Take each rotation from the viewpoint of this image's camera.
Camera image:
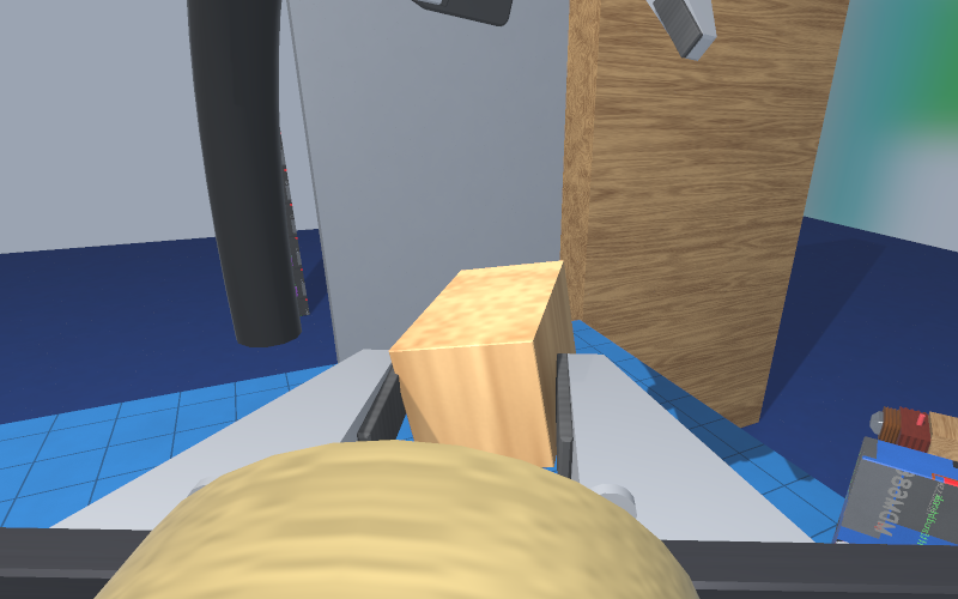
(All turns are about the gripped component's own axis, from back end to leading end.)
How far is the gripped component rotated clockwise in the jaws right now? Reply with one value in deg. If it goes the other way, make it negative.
-10
